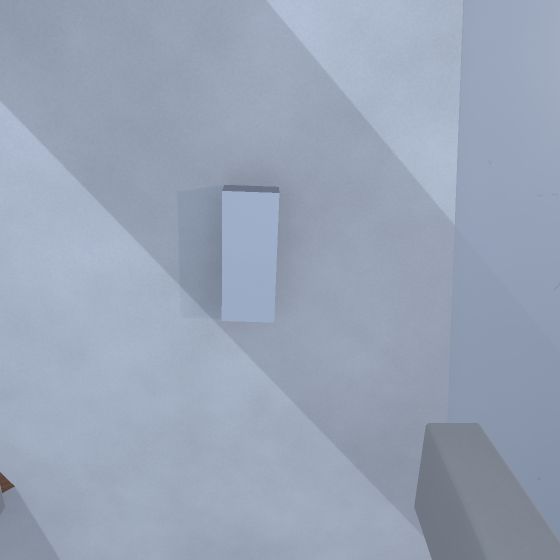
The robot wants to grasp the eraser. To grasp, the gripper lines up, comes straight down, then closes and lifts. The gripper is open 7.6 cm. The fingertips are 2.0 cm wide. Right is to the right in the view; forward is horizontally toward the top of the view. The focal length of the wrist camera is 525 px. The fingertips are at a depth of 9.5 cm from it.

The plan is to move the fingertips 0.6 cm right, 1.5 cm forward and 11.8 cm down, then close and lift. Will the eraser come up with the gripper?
Yes
